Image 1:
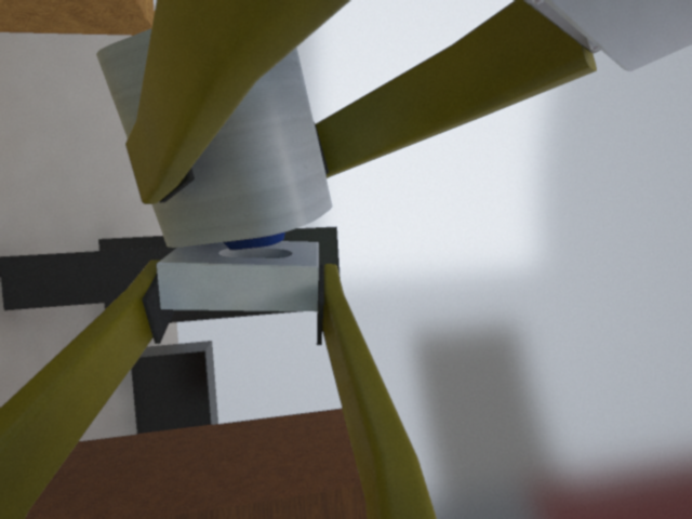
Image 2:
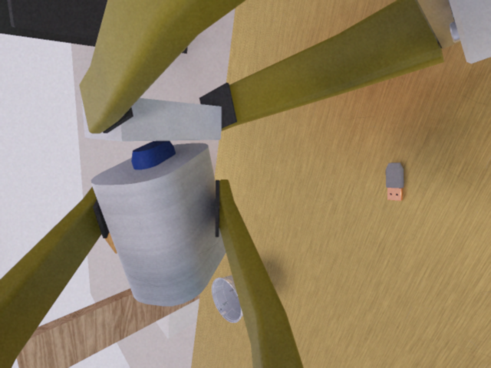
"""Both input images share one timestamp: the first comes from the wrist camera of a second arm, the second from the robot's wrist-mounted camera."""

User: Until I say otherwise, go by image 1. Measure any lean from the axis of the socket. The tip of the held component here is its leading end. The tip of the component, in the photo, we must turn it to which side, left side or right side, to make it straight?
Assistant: left
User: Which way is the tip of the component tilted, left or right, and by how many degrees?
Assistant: Right, 15 degrees
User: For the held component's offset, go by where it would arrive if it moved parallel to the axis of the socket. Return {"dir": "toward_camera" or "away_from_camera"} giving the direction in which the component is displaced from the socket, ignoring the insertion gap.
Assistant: {"dir": "away_from_camera"}
